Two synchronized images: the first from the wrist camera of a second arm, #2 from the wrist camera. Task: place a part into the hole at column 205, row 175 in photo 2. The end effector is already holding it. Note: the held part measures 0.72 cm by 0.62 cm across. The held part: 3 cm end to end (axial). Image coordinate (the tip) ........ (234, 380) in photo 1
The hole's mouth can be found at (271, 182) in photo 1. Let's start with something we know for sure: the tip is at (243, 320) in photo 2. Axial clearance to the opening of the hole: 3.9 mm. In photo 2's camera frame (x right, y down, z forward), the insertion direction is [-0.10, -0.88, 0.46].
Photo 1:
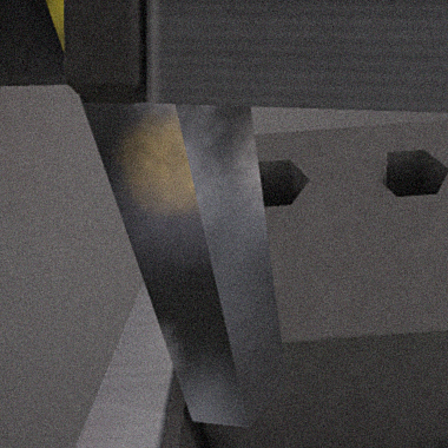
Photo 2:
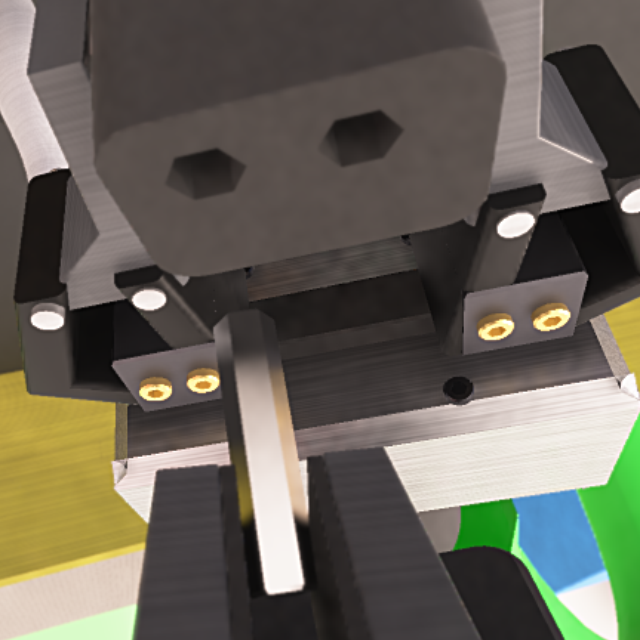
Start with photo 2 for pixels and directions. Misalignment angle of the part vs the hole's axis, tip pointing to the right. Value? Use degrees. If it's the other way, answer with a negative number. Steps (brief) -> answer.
Tip at (243, 320)
30 mm back along its center line: (284, 591)
If it were straight, that would be at (277, 592)
The difference has a component of 6.1 px to the right
At about 10.21 px/mm, that's 6.1 / 10.21 = 0.6 mm
Its rear end leans asin(0.6 / 30) = 1° that way, so its tip points to the left
Answer: -1
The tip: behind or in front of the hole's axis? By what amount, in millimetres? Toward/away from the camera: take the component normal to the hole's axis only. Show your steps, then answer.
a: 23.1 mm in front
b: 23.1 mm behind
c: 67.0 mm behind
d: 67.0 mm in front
Photo 2: tip at (243, 320), hole at (205, 175)
Photo 1: tip at (234, 380), hole at (271, 182)
Let g be the gap along the axis, d the offset away from photo 2's camera, and s the offset to the right in photo 2
s ≈ 2.0 mm
In photo 2 it looks 17.1 mm out along the axis: 0.79 g + 0.61 d - 0.01 s = 17.1
In photo 1 it looks -12.5 mm out along the axis: 0.74 g - 0.65 d - 0.18 s = -12.5
Solving: g = 3.9 mm, d = 23.1 mm
Answer: b
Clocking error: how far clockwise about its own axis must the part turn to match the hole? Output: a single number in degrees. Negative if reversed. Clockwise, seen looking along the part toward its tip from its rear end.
-11
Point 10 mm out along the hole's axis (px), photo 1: (259, 102)
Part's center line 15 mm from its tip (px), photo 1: (196, 223)
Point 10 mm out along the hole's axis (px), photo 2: (215, 268)
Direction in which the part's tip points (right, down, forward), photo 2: [-0.12, -0.88, 0.46]
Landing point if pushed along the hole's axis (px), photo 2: (239, 291)
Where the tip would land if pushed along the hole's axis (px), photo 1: (242, 409)
